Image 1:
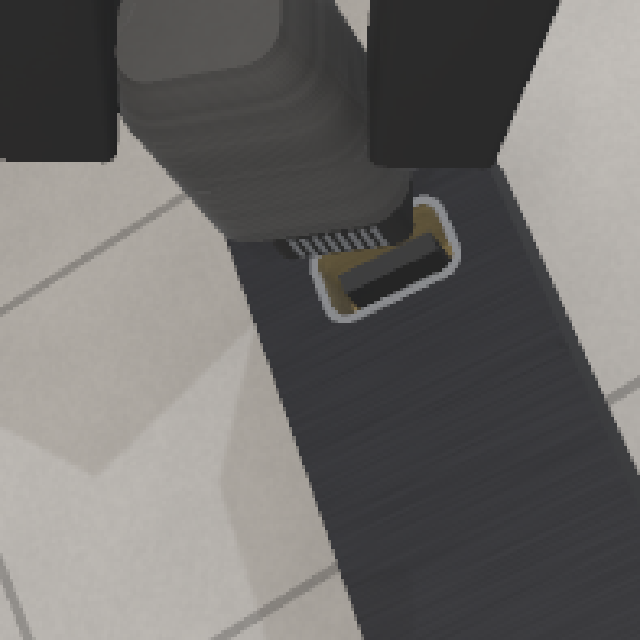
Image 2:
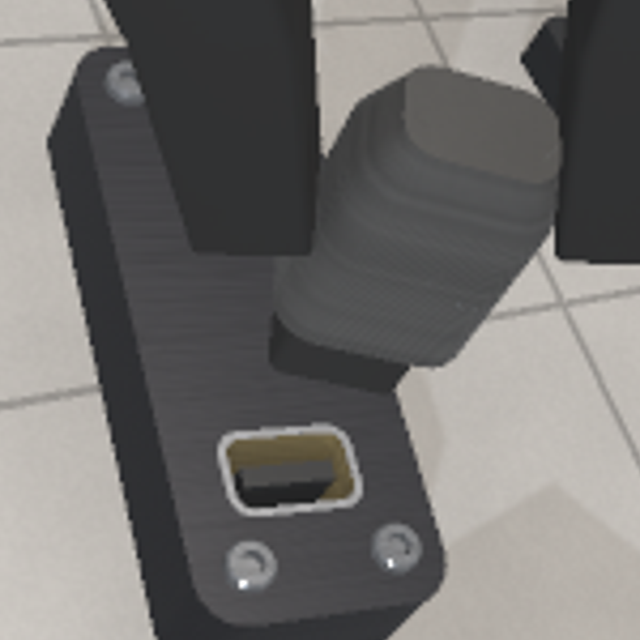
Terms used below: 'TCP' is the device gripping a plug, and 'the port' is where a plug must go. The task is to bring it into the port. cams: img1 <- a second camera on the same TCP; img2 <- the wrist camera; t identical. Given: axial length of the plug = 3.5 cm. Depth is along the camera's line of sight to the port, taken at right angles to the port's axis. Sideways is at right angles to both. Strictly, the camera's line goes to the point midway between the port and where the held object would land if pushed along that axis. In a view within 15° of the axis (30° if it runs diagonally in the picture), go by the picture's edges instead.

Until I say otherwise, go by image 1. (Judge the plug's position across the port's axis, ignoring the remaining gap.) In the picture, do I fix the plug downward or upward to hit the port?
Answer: Fix it upward in the picture.
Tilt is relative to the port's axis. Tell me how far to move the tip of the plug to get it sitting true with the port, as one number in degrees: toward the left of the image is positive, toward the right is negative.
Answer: -2°
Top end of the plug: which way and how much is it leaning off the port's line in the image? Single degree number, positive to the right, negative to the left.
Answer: 2°
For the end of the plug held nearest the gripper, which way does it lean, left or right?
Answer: right
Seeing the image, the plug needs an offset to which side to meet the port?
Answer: The left
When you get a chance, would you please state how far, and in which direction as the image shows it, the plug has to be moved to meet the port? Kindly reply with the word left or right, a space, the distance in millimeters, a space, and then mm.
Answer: left 2 mm
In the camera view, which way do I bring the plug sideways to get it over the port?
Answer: To the left
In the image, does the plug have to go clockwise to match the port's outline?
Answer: No.
